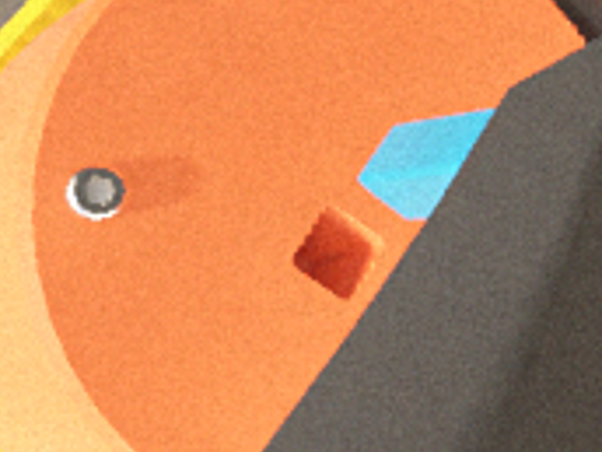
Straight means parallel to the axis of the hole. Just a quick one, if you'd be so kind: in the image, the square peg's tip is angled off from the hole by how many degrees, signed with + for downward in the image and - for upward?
-7.1°

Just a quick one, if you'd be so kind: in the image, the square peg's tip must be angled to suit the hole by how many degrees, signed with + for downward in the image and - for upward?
+7.1°

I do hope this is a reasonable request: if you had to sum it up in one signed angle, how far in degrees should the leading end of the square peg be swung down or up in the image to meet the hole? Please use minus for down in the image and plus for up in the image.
-7.1°

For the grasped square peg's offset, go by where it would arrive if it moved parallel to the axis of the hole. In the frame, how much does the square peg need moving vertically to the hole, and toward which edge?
7.0 mm, toward the bottom edge

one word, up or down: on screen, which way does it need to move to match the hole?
down

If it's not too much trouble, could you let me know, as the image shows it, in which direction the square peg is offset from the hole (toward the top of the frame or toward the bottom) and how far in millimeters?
Toward the top of the frame, 7.0 mm
